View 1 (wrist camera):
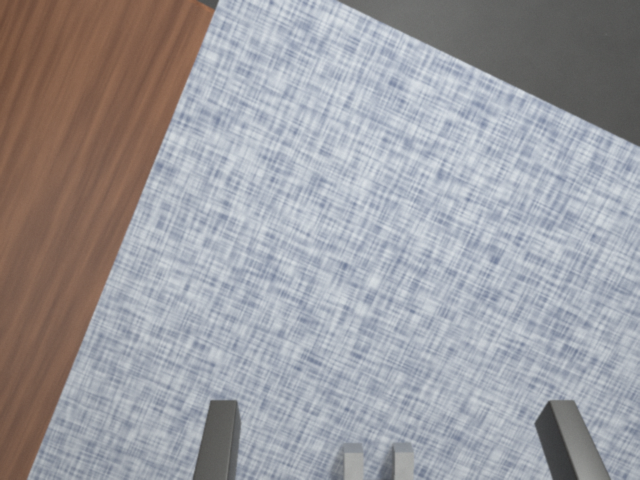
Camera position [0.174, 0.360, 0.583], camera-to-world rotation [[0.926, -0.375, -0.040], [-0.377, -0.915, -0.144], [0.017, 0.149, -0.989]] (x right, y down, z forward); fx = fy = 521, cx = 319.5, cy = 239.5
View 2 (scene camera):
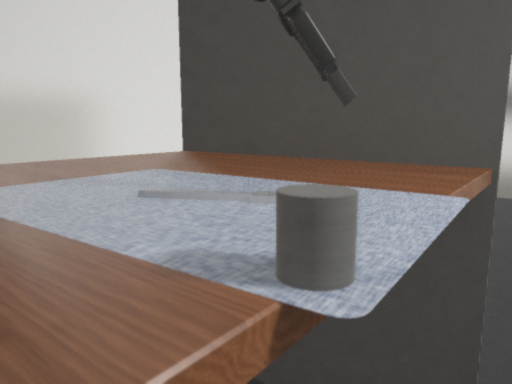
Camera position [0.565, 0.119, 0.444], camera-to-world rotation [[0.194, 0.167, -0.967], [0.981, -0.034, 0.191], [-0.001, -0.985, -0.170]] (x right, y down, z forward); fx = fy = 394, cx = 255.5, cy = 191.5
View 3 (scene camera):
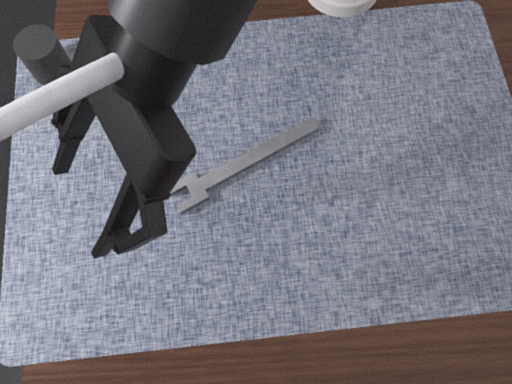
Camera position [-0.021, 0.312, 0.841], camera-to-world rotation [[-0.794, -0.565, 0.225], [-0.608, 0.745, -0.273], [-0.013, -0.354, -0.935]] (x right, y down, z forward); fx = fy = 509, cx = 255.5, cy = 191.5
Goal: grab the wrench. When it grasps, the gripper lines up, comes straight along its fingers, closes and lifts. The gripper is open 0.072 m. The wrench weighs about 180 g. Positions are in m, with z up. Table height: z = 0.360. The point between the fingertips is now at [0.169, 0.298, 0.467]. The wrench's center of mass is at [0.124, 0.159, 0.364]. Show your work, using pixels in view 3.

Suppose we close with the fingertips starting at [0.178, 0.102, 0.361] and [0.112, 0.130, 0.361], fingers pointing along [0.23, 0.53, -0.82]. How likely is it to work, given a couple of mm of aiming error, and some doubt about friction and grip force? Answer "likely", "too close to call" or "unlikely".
Open fingertips: [233, 99] and [266, 152]
Their height above the table: 0.001 m
Way in: a finger hits the wrench at [279, 148].
Answer: unlikely
